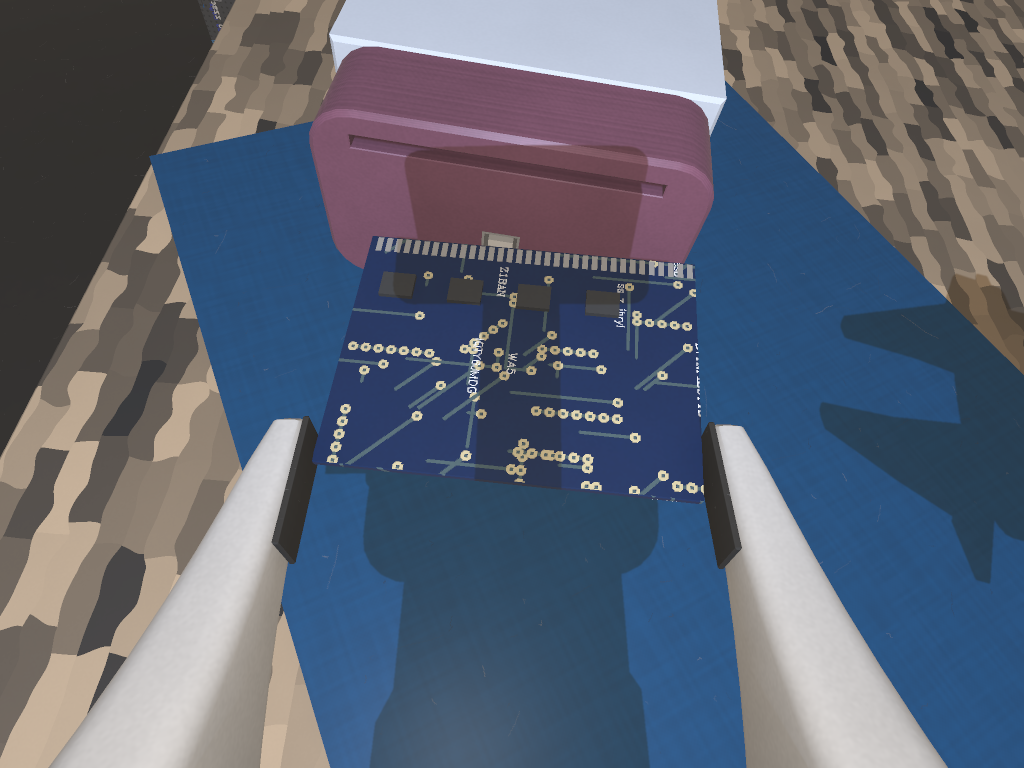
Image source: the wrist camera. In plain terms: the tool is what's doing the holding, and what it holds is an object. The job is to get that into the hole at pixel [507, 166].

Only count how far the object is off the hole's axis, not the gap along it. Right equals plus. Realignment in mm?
-8.3 mm

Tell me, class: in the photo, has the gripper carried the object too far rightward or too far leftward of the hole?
It has carried it too far rightward.

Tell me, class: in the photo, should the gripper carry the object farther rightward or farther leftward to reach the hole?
It should carry it farther leftward.

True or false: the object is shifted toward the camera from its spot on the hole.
False

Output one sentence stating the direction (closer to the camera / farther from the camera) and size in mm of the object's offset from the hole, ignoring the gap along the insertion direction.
The object is 5.7 mm farther from the camera.

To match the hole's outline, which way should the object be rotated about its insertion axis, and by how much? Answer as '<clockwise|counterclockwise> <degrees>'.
clockwise 4

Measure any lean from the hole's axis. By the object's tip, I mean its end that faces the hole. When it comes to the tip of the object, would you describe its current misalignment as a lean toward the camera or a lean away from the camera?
Toward

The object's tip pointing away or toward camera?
toward
